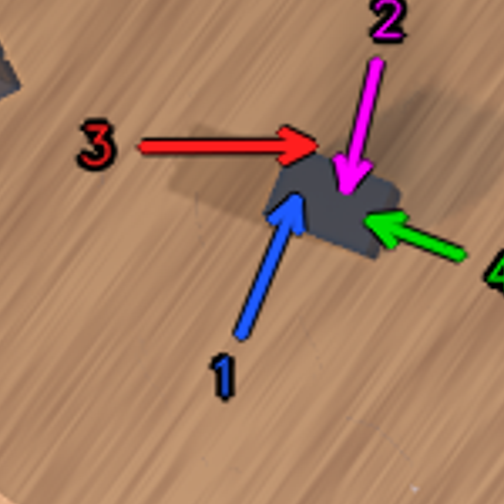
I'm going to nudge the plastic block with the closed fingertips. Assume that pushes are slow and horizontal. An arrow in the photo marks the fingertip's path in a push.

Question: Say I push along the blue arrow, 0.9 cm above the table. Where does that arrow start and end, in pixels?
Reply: From [241, 334] to [296, 199]

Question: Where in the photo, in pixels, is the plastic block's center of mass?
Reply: [335, 204]

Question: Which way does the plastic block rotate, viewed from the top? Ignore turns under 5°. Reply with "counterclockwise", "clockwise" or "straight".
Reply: clockwise
